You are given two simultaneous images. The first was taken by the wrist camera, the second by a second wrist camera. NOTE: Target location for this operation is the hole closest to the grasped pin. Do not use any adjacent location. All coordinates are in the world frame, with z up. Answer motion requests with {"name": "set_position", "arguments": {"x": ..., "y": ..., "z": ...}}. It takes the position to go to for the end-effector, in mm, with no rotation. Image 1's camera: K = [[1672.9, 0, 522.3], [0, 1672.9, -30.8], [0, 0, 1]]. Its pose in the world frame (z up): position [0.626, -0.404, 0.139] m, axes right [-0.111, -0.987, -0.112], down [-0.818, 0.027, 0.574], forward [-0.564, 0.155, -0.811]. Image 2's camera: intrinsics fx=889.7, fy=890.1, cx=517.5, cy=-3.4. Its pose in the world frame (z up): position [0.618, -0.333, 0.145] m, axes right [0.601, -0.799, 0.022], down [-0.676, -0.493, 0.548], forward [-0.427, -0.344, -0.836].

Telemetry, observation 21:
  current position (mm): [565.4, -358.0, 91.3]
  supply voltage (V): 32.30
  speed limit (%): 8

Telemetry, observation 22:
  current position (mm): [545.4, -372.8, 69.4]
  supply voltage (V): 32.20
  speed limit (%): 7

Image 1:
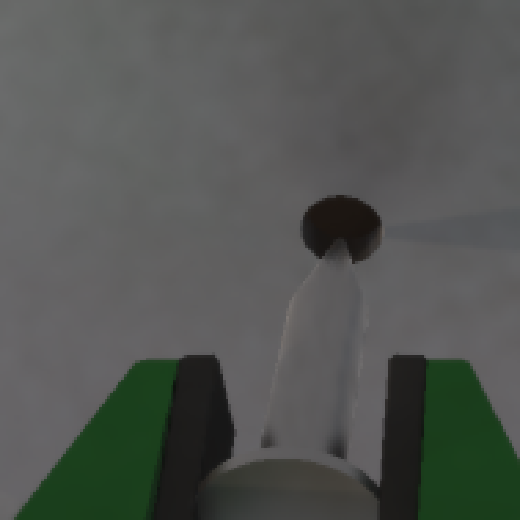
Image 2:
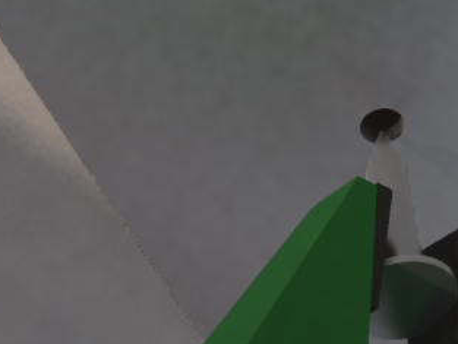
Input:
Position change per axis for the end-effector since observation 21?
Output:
[-20.0, -14.8, -21.9]
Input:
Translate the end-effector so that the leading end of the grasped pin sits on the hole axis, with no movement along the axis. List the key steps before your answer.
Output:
Now at [545.4, -372.8, 69.4]
Move by [0.3, 0.0, 0.0]
x: 545.4 + 0.3 = 545.7
y: -372.8 + 0.0 = -372.8
z: 69.4 + 0.0 = 69.4
Final answer: {"name": "set_position", "arguments": {"x": 545.7, "y": -372.8, "z": 69.4}}
